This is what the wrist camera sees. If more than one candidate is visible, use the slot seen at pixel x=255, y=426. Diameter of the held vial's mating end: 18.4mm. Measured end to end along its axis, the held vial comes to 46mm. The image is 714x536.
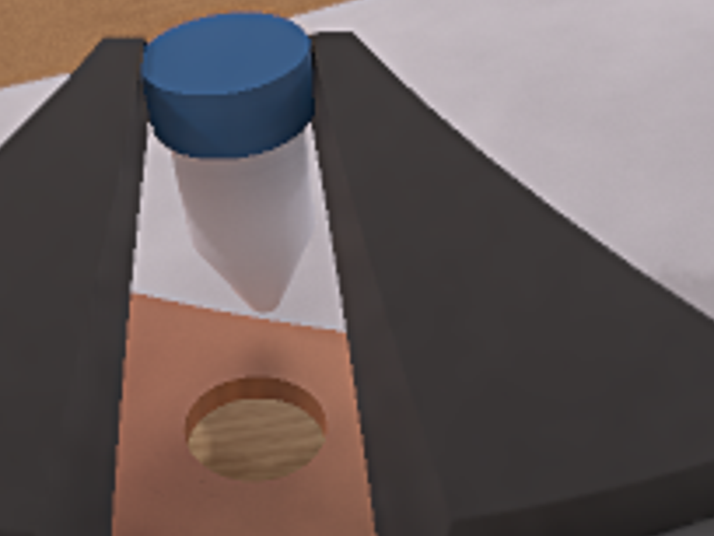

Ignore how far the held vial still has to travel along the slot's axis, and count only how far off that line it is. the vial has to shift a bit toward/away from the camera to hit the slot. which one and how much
toward, 20.1 mm
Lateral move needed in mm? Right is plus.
-2.1 mm
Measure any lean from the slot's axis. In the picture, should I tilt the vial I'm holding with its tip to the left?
Yes
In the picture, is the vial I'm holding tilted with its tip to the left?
No
